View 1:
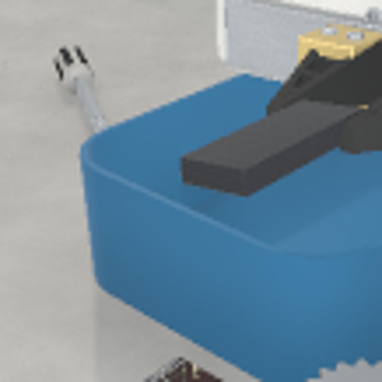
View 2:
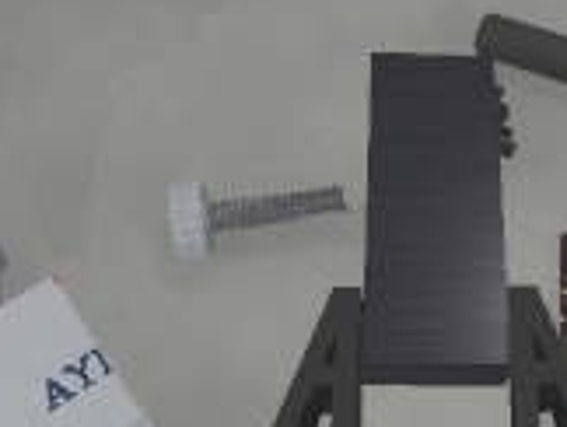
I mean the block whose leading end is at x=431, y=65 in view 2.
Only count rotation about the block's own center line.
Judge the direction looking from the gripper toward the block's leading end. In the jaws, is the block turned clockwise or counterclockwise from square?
clockwise

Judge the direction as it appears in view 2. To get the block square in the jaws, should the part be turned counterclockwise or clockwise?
counterclockwise

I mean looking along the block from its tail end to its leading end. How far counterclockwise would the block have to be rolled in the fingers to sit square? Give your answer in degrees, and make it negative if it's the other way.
+5

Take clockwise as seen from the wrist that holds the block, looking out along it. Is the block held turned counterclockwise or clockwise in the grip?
clockwise
